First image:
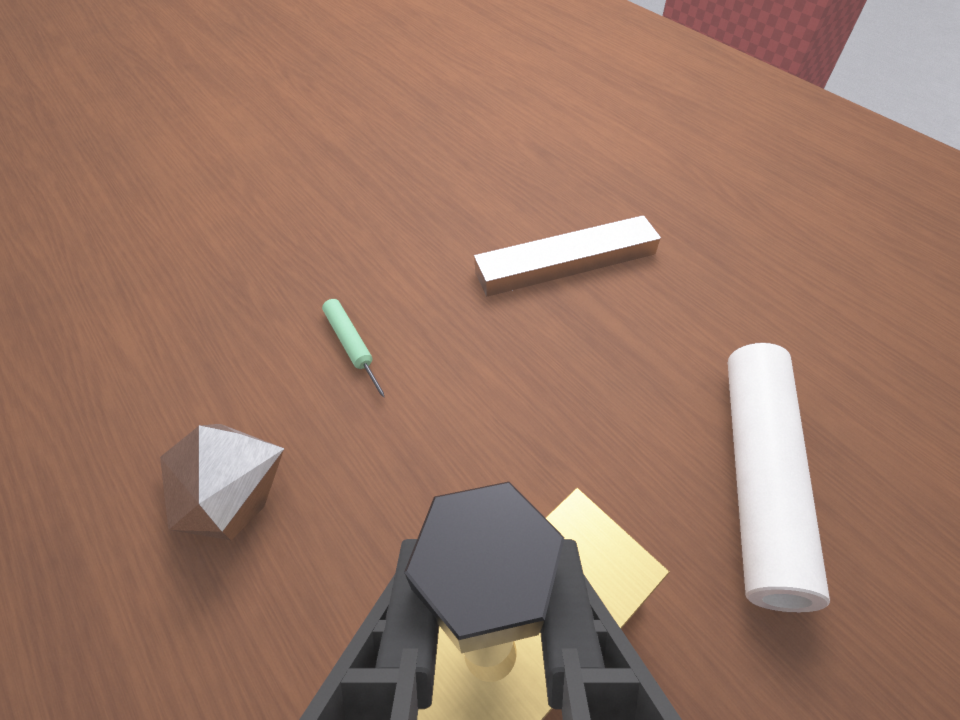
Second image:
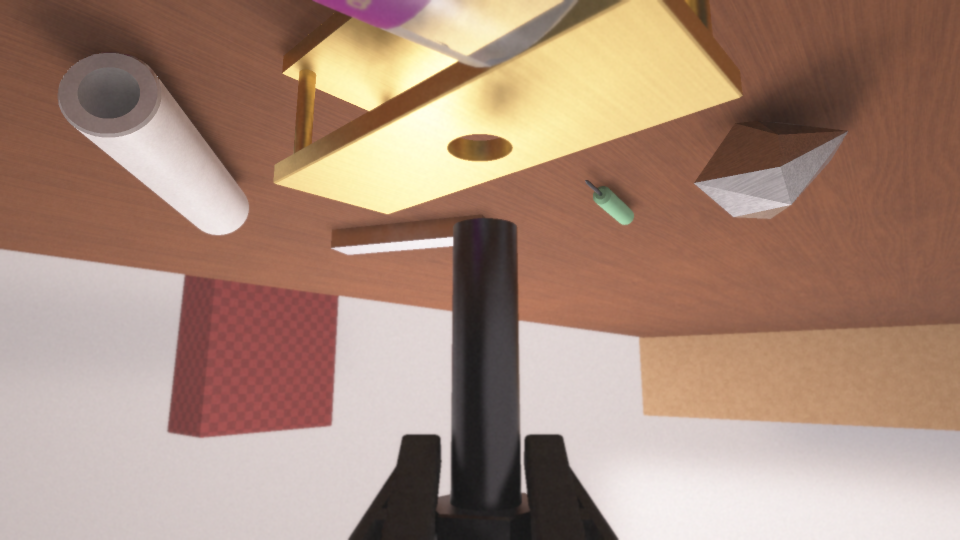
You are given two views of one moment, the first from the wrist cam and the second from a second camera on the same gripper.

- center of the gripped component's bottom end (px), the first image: (486, 636)
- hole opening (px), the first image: (490, 652)
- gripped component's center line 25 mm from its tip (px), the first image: (486, 616)
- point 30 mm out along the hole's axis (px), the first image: (490, 631)
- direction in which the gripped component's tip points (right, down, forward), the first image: [0.00, 0.58, 0.81]
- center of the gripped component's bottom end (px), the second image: (485, 227)
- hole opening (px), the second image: (479, 148)
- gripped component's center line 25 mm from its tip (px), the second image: (485, 331)
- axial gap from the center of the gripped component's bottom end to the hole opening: 20.1 mm
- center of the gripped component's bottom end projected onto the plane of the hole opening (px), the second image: (484, 149)
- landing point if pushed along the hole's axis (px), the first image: (486, 649)

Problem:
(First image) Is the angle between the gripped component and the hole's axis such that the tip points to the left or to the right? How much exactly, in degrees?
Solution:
0 degrees

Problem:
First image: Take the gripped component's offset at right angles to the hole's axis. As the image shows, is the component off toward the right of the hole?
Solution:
No

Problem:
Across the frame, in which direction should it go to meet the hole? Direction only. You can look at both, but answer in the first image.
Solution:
right

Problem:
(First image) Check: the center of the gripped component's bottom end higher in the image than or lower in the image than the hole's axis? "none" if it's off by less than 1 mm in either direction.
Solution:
none

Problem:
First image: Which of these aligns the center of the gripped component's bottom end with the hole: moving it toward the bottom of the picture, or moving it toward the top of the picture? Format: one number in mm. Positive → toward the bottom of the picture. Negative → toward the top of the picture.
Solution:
+0.8

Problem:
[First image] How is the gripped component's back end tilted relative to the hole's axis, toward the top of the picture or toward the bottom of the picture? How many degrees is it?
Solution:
1 degree down
